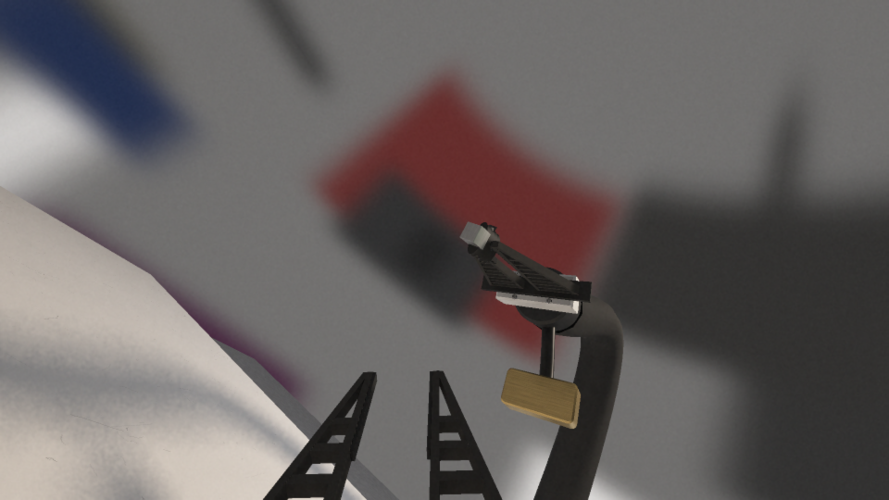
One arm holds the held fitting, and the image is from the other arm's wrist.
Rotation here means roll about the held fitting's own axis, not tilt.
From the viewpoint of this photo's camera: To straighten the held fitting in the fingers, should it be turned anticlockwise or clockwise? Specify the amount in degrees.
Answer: anticlockwise, 17 degrees

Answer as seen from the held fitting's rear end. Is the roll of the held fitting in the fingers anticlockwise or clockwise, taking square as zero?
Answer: anticlockwise
